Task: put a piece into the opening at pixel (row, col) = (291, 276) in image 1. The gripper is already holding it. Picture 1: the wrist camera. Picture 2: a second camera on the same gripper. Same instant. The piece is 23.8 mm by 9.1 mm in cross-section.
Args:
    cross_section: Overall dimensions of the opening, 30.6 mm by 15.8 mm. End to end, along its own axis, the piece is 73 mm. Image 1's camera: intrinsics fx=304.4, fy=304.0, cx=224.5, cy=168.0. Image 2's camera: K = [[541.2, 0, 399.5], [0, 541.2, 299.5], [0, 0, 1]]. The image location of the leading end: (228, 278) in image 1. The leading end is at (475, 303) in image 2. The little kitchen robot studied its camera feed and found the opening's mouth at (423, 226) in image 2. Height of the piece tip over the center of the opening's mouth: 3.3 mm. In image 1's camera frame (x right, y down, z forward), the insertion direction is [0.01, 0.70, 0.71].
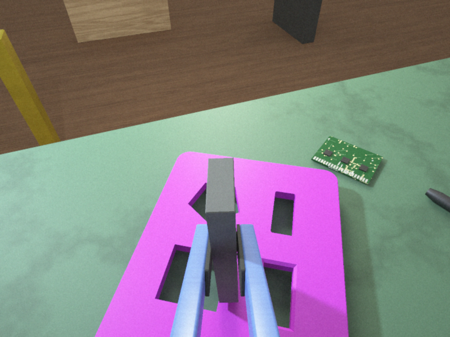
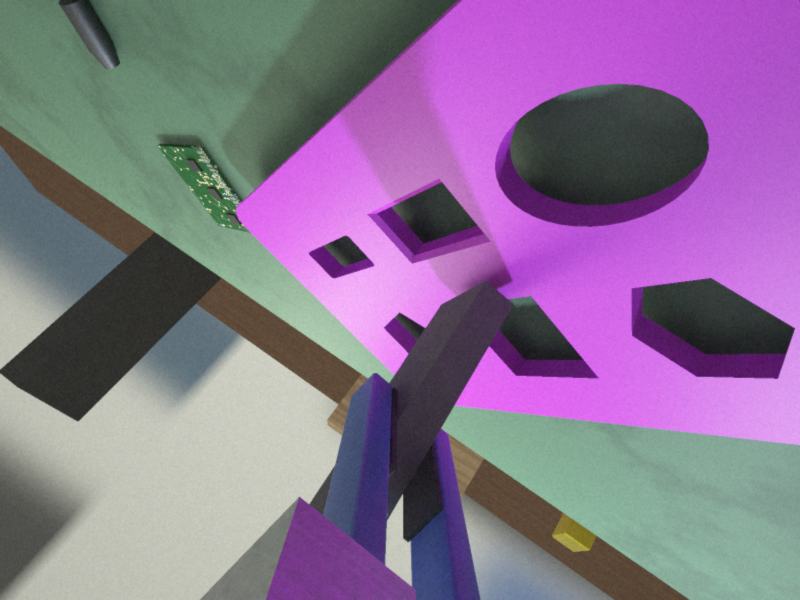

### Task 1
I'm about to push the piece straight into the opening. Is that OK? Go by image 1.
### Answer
No. Tilt the piece's tail end 2 degrees right, pivoting on its leading end. Roll it 12 degrees clockwise, as seen from its tail end. Move the piece 24.3 mm right. Then push it straight in.
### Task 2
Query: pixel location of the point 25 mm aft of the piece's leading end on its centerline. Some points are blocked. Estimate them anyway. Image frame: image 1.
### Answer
(226, 254)
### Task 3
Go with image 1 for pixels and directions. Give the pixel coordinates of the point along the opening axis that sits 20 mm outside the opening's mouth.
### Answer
(281, 273)
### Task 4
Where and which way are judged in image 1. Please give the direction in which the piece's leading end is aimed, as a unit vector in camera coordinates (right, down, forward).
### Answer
[0.04, 0.69, 0.72]
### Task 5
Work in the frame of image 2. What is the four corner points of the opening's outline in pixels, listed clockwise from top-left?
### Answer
(373, 217), (439, 185), (482, 237), (411, 259)
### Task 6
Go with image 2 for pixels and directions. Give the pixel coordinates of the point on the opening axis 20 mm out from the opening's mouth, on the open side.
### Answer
(377, 283)
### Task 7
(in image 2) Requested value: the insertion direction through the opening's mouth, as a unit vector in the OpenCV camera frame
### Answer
[0.56, -0.72, 0.42]
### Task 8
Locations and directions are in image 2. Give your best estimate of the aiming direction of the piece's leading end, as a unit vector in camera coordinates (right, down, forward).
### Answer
[0.52, -0.74, 0.43]
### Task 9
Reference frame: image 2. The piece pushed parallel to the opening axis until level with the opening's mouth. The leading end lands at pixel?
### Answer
(481, 294)
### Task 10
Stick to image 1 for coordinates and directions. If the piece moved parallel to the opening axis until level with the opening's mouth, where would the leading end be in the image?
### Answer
(228, 281)
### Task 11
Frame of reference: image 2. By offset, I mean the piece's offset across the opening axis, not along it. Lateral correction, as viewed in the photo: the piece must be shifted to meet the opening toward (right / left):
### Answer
Left
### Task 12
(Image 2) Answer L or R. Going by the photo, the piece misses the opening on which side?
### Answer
R
